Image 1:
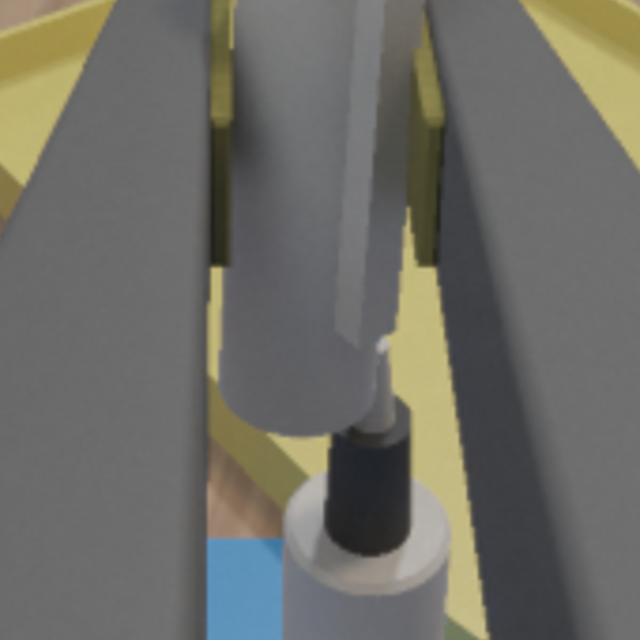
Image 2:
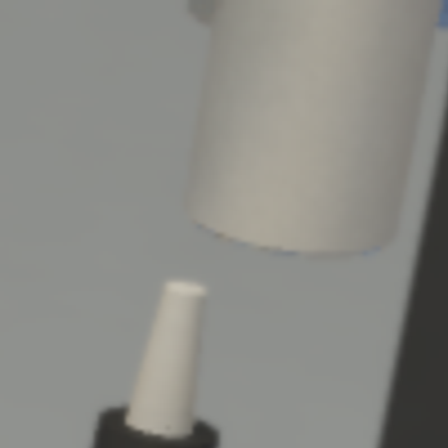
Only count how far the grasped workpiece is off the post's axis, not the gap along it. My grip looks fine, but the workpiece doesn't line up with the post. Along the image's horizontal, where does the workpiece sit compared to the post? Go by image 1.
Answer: To the left of it.
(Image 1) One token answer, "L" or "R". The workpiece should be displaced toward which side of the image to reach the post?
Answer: R
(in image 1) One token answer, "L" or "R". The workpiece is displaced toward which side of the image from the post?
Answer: L
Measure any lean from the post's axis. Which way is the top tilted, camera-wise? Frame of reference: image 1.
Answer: Away from the camera.
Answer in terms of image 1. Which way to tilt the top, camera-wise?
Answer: Toward the camera.
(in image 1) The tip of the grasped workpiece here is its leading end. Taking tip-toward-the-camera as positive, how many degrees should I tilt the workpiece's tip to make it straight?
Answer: -3.6 degrees
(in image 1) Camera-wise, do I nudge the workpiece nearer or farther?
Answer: farther
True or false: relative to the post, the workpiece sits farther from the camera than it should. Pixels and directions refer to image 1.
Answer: False
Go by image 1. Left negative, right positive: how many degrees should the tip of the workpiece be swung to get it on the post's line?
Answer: 1.9°
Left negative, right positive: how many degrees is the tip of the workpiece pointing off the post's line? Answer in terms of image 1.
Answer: -1.9°
